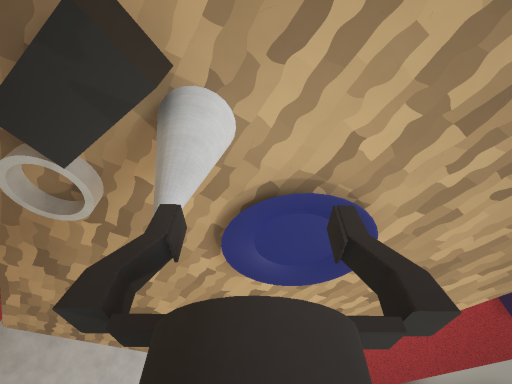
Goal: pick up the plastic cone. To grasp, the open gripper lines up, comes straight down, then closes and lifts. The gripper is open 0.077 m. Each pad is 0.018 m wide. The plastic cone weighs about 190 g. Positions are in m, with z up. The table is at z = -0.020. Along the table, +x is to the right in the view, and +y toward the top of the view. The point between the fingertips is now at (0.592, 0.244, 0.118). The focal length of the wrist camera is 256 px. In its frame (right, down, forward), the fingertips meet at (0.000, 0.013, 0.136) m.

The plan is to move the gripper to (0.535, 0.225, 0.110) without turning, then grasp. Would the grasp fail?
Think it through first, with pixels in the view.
Open fingertips: (99, 227) and (226, 228)
Their height above the table: 0.130 m
Way in: clear.
The fingers overlap it by 0.003 m from their tips.
Width at the pads: 0.007 m
Once gripped, the pads press on it about 15° from head-on.
Weight: about 190 g
Center of mass: (190, 144), 0.000 m horizontally from the middle of where it's gripped
The pads can hold that.
Answer: No.

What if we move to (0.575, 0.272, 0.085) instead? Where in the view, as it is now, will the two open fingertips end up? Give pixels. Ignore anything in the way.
(157, 137) and (296, 138)

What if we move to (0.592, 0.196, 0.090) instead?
(204, 231) and (309, 232)
